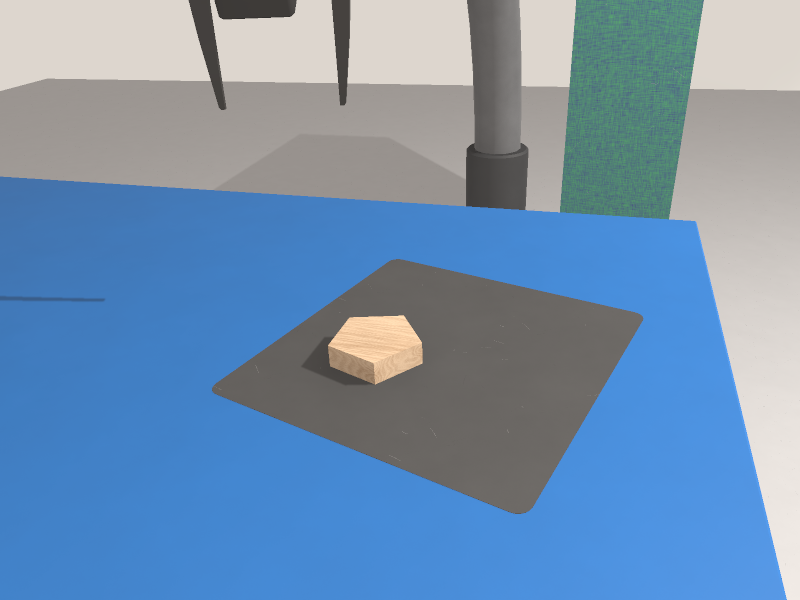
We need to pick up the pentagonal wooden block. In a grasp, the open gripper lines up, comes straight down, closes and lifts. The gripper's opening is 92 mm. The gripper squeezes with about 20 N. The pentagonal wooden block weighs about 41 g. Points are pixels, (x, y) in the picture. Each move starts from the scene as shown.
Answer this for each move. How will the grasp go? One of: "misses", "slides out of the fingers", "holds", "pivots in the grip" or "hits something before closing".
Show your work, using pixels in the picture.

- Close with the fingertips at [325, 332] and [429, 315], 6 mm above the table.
Way in: clear.
Between the pads: nothing. They close 2 mm to the side of it.
Answer: misses

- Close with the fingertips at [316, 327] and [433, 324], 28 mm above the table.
Way in: clear.
Between the pads: nothing. They close 9 mm short of it.
Answer: misses

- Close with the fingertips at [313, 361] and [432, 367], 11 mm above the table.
Way in: clear.
The fingers overlap it by 8 mm from their tips.
They meet a corner or a slope.
That's too steep for friction to hold.
Answer: slides out of the fingers

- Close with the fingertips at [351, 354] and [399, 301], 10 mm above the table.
Way in: a finger hits the pentagonal wooden block at [348, 344].
Answer: hits something before closing

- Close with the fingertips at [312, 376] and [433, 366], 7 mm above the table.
Way in: clear.
The fingers overlap it by 12 mm from their tips.
They meet a corner or a slope.
That's too steep for friction to hold.
Answer: slides out of the fingers

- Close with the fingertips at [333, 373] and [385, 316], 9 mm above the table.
Way in: clear.
The fingers overlap it by 11 mm from their tips.
Width at the pads: 57 mm
Once gripped, the pads press on it about 20° from head-on.
Weight: about 41 g
Center of mass: [376, 346], 14 mm horizontally from the middle of where it's gripped
The pads can hold that.
Answer: holds
